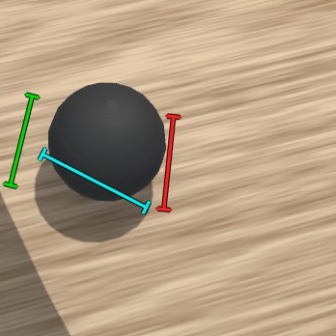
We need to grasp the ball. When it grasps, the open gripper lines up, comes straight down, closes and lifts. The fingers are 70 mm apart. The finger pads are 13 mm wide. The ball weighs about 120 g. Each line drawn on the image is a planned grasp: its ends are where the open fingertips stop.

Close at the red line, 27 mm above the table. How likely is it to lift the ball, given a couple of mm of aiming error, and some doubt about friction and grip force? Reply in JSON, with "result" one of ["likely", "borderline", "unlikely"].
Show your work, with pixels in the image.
Open fingertips: (163, 209) and (173, 116)
Way in: clear.
The fingers overlap it by 23 mm from their tips.
They only catch its edge, so the first finger pushes it aside.
Answer: {"result": "unlikely"}
